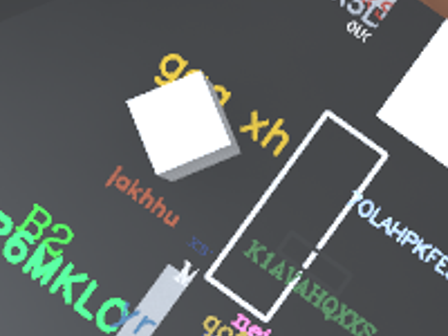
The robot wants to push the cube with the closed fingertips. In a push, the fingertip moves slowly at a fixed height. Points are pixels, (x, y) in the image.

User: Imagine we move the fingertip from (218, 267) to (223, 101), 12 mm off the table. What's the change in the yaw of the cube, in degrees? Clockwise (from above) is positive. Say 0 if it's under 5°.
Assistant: -48
